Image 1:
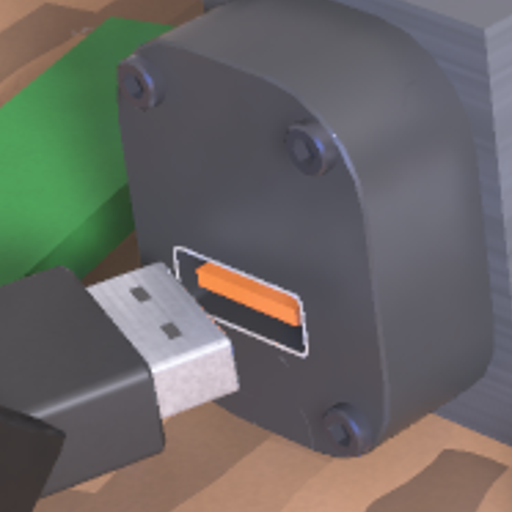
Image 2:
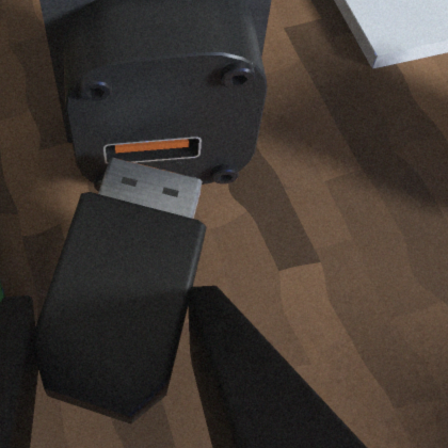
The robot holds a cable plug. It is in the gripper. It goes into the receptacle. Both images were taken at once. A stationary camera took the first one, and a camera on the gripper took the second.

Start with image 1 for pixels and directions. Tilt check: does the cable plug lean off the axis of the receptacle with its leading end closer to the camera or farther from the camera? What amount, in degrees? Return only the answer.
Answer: 18 degrees closer
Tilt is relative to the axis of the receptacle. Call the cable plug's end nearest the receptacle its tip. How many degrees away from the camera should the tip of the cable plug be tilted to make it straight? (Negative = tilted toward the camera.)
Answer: 18°
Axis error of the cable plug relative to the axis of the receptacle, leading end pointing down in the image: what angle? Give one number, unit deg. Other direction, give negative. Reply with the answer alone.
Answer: 10
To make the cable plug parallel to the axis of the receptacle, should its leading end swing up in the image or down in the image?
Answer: up
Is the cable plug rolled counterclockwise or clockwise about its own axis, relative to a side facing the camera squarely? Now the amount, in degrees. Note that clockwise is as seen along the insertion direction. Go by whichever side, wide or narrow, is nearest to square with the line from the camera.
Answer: 35 degrees clockwise
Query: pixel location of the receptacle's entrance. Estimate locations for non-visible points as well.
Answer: [240, 301]
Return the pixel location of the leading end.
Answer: [200, 324]
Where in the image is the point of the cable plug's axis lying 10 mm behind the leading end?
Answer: [101, 360]
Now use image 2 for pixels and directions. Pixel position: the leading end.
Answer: [155, 175]
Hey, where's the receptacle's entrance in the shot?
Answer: [152, 150]
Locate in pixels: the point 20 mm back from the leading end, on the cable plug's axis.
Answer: [125, 277]
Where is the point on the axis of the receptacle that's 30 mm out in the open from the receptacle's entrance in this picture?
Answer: [170, 307]
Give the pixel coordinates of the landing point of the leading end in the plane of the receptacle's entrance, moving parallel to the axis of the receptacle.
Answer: [152, 151]
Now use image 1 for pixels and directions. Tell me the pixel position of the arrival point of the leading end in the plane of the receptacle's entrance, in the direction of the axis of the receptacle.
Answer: [240, 301]
